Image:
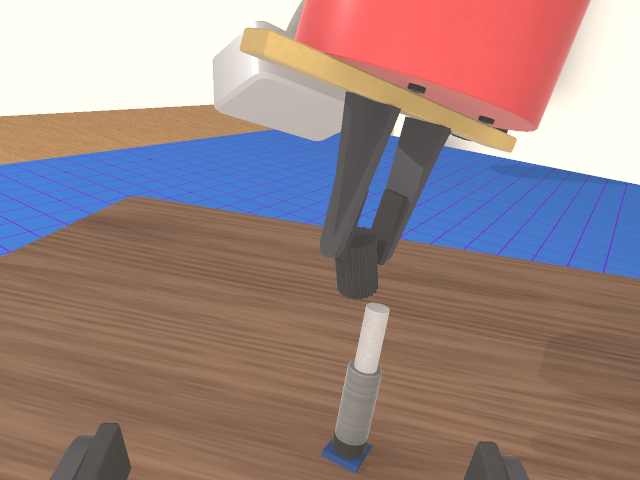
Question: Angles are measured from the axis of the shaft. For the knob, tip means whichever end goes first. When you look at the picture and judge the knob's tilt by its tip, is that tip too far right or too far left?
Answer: The tip is too far right.
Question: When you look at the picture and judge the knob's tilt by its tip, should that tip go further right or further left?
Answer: The tip should go further left.
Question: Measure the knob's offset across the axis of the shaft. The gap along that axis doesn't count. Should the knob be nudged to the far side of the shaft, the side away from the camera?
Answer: No
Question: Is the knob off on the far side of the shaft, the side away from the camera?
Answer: Yes
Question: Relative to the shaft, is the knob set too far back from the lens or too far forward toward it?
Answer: Too far back from the lens, 8 mm.
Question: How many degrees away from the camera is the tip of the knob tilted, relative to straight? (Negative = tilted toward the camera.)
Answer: 17°
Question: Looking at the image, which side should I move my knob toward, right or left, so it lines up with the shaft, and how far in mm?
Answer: Right, 8 mm
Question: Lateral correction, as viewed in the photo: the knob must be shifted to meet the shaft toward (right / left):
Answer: Right
